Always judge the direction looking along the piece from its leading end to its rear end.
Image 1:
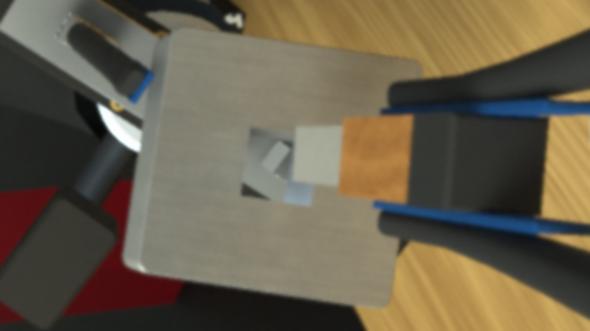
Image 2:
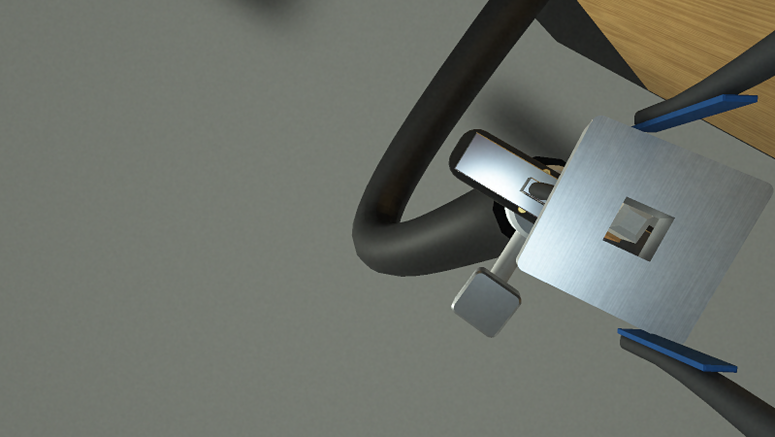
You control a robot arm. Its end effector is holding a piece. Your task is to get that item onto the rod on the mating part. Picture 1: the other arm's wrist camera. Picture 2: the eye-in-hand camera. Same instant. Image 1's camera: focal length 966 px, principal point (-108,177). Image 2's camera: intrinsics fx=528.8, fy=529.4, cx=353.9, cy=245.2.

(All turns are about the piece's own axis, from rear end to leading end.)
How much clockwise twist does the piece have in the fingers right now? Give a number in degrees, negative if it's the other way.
-23.7
